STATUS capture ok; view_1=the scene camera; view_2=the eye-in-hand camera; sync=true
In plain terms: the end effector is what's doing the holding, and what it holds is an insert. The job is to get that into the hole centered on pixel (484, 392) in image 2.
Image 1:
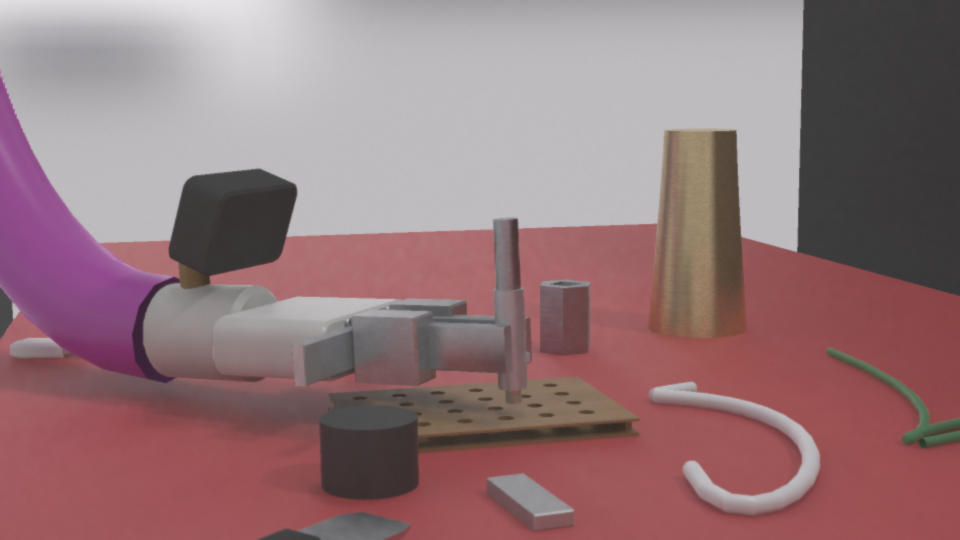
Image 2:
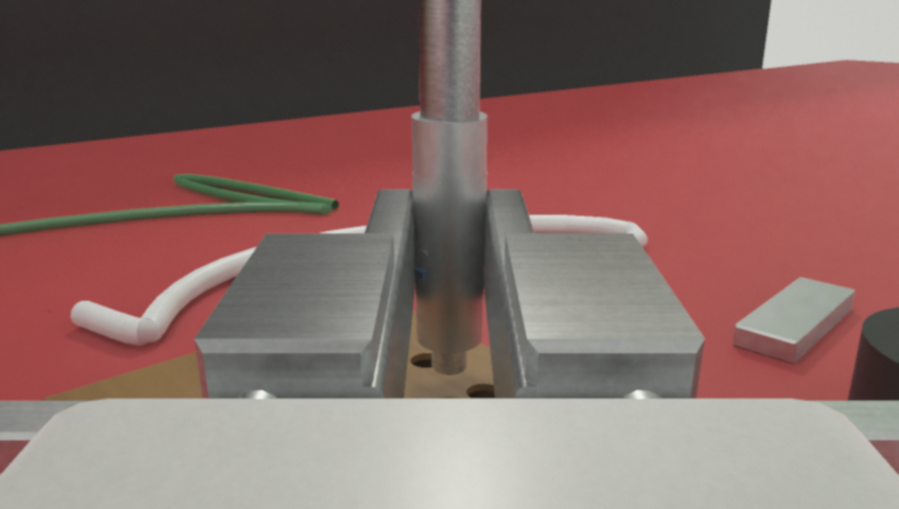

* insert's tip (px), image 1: [513, 402]
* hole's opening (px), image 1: [506, 418]
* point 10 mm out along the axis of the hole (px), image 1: [505, 394]
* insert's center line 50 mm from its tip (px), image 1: [508, 284]
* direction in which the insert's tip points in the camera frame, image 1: [0.05, 0.99, 0.12]
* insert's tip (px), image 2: [449, 366]
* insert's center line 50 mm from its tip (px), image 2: [449, 104]
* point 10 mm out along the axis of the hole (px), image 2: [484, 345]
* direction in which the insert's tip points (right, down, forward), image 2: [0.00, 0.93, 0.37]
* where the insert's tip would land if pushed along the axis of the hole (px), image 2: [449, 391]
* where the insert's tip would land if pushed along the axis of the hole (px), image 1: [513, 414]

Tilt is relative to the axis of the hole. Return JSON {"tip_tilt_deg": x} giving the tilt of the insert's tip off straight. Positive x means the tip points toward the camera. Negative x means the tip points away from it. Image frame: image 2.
{"tip_tilt_deg": -2.4}

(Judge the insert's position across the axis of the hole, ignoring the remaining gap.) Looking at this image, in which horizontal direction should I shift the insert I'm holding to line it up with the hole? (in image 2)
To the right.

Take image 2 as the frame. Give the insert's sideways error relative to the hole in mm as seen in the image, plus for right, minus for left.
-6.7 mm

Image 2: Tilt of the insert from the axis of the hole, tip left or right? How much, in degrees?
left, 0.1°
